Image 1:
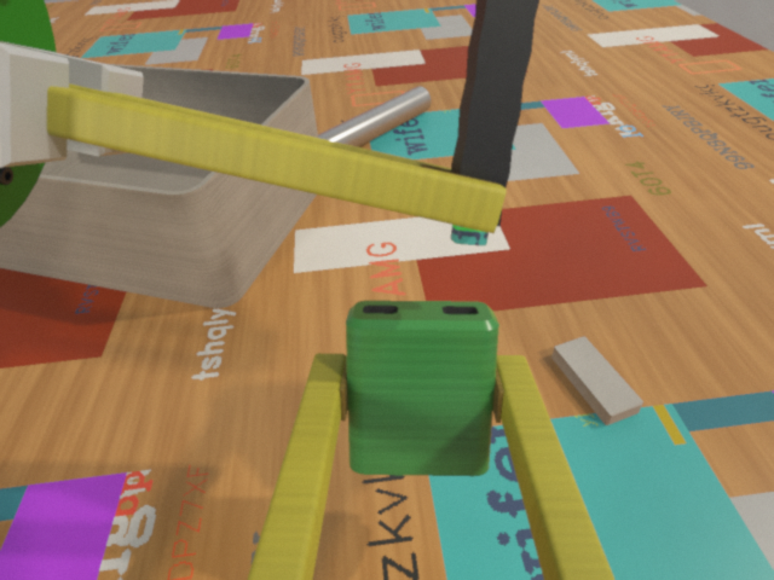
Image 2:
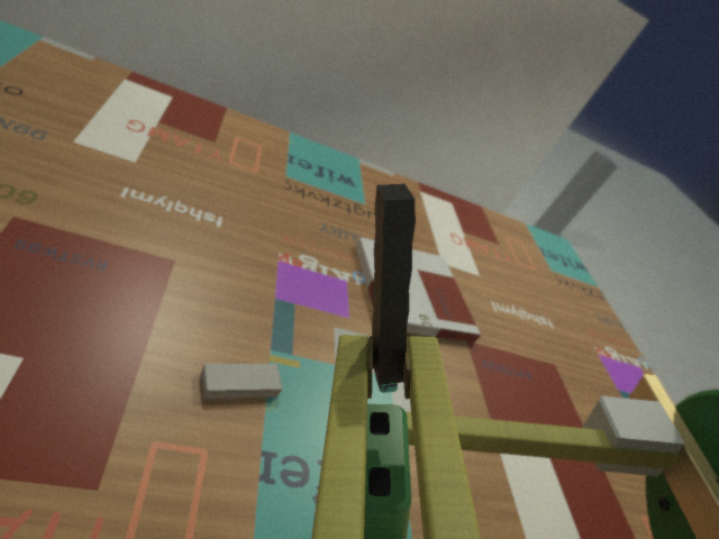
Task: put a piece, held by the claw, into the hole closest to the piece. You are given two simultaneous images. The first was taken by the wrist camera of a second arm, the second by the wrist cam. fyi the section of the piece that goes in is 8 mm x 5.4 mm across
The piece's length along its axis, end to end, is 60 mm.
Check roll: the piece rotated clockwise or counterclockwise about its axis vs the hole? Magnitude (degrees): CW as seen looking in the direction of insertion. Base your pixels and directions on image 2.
10° counterclockwise
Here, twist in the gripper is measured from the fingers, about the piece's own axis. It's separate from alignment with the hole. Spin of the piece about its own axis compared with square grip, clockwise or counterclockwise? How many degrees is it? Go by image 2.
10° counterclockwise
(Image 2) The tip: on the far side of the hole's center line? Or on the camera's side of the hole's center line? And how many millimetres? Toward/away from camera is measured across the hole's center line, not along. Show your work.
Image 2: tip at (386, 383), hole at (379, 423)
Image 1: tip at (468, 242), hole at (460, 310)
Let g be the gap along the axis, d the offset away from image 2's camera, and s the offset to the right in image 2
s ≈ 1.5 mm
In image 2 it looks 11.4 mm out along the axis: 0.61 g + 0.8 d - 0.01 s = 11.4
In image 1 it looks 16.0 mm out along the axis: 0.94 g + 0.03 d - 0.34 s = 16.0
Solving: g = 17.5 mm, d = 0.9 mm
Final answer: 0.9 mm to the far side
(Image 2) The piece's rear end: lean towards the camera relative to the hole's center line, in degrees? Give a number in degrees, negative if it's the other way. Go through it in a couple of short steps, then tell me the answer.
If it were straight, the piece would be seen about 42° from end-on
It's seen about 48° from end-on
Its rear end leans 48 - 42 = 6° away from the camera, so its tip points towards the camera
Final answer: -6
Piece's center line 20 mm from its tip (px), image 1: (482, 155)
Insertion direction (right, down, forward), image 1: [0.00, 0.95, 0.31]
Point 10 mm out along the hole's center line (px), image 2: (380, 402)
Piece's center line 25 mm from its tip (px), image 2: (389, 313)
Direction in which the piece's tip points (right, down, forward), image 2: [-0.01, 0.87, 0.49]
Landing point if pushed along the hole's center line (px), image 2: (384, 420)
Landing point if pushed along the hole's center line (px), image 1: (464, 312)
